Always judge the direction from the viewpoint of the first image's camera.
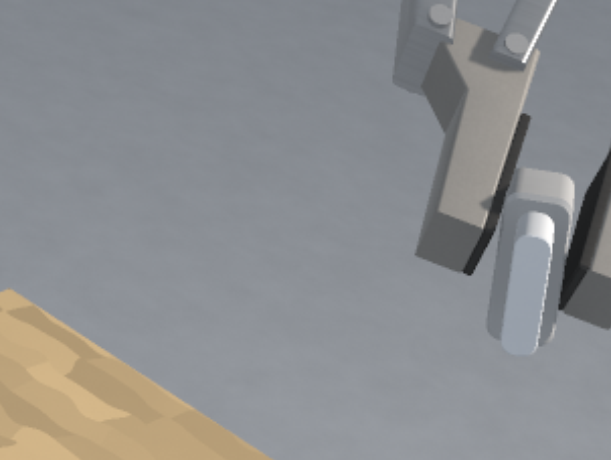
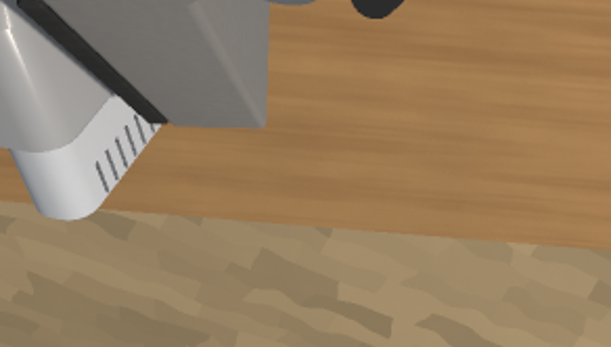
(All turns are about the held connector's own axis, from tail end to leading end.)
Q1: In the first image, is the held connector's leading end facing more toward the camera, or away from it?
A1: toward

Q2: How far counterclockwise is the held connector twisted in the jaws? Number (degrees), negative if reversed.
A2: 13

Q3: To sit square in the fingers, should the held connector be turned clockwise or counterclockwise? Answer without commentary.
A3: clockwise
